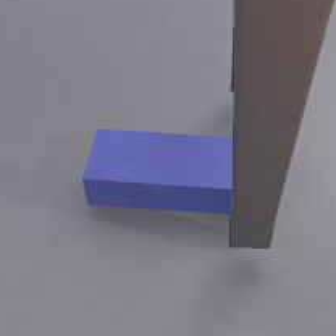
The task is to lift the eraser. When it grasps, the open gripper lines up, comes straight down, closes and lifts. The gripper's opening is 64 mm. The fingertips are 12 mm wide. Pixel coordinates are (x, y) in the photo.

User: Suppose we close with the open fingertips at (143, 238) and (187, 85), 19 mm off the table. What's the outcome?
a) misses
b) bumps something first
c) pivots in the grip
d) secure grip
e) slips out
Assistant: a
